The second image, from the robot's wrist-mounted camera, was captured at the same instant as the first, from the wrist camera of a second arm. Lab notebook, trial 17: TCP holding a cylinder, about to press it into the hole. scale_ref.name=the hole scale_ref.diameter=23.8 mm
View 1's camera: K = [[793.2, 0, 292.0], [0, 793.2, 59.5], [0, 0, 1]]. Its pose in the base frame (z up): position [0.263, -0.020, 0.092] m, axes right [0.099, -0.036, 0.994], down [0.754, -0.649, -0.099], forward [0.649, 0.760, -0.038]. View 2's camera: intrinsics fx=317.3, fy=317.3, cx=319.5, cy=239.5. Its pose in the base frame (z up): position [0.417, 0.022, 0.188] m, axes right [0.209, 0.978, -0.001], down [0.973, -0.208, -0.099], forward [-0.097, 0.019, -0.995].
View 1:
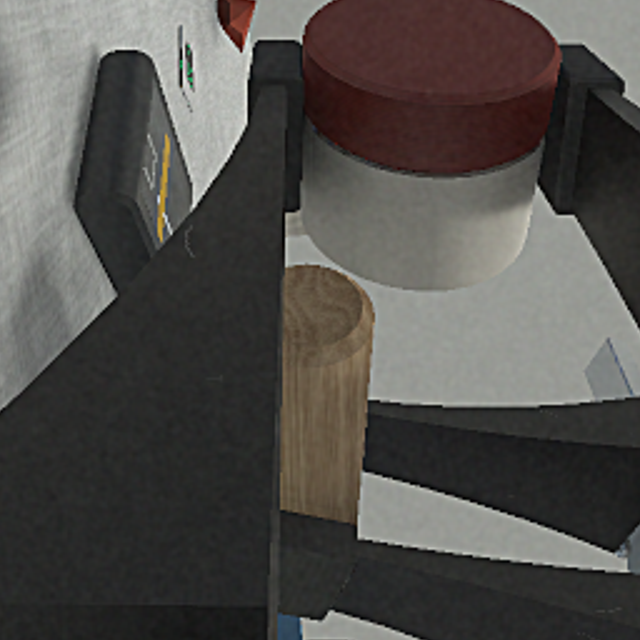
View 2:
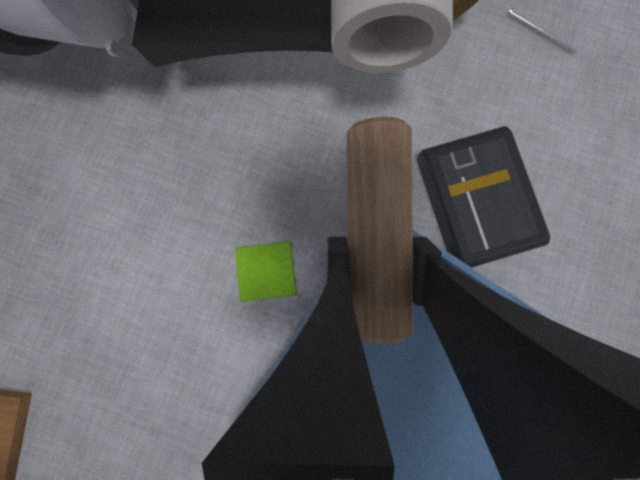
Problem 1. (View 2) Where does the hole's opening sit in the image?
(389, 44)
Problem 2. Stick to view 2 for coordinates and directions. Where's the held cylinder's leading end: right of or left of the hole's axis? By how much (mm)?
3 mm left
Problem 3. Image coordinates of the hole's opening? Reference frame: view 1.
(411, 211)
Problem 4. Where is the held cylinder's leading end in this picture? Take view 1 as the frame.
(307, 303)
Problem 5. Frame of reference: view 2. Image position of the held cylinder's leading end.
(378, 126)
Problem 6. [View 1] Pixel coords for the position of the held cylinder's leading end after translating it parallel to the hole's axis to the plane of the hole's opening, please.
(310, 213)
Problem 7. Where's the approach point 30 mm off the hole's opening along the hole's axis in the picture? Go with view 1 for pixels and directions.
(396, 352)
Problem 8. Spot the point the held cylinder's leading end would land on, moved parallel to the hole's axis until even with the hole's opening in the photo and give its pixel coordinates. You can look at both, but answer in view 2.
(378, 71)
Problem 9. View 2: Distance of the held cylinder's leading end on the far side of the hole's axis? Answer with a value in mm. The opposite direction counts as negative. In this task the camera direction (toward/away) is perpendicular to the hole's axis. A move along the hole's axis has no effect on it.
15
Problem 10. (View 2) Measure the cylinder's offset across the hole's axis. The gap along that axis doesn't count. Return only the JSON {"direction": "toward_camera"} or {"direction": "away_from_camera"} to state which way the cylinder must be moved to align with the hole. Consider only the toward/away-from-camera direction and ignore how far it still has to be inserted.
{"direction": "toward_camera"}
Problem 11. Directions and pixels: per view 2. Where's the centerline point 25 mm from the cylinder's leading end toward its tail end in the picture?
(379, 201)
